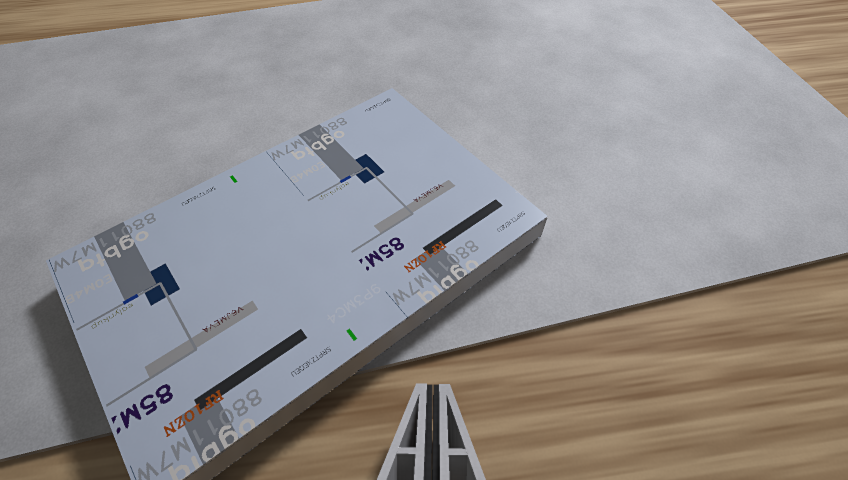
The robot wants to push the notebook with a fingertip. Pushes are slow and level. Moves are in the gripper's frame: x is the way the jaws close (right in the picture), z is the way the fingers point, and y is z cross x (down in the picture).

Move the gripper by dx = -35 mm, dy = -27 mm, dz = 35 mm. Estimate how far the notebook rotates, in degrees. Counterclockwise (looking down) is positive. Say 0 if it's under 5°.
0
